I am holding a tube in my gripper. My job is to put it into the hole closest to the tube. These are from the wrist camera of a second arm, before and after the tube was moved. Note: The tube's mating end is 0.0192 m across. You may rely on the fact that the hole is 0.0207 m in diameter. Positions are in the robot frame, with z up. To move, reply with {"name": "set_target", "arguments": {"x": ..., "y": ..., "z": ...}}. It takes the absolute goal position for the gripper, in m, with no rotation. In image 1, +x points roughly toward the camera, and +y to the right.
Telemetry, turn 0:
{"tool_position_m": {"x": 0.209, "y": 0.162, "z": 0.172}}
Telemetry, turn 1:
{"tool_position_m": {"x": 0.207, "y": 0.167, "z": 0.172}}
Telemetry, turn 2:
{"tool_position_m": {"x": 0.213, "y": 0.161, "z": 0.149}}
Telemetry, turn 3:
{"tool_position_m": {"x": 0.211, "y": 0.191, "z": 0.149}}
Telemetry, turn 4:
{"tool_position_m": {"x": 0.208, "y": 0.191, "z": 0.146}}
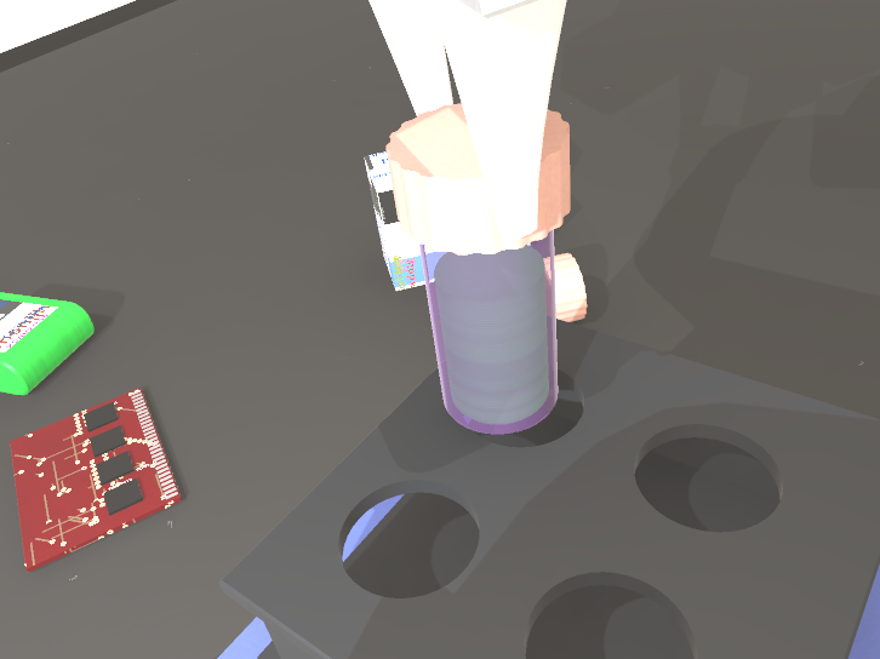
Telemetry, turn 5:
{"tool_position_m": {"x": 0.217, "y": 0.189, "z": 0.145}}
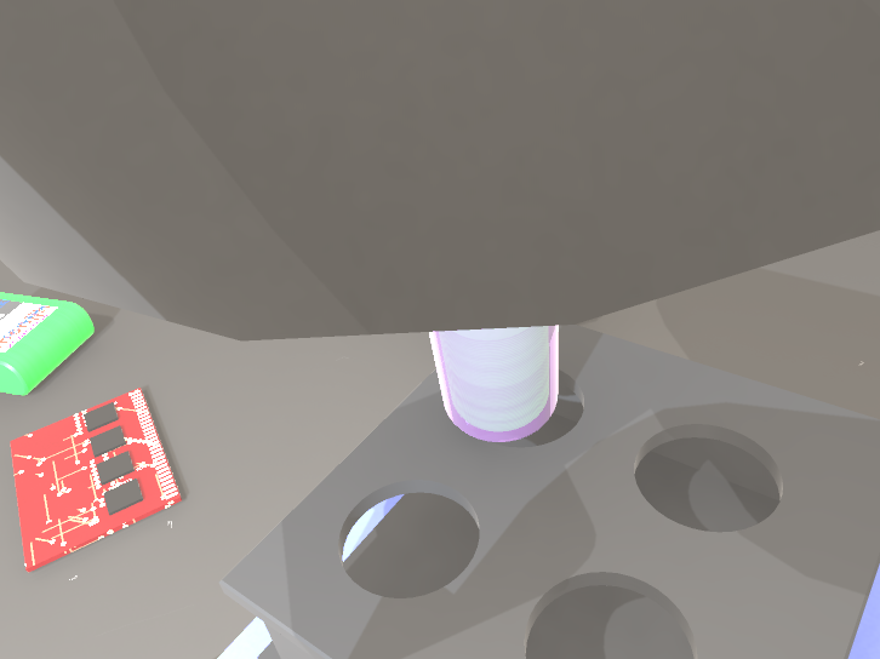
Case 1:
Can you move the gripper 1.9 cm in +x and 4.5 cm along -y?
{"name": "set_target", "arguments": {"x": 0.236, "y": 0.144, "z": 0.145}}
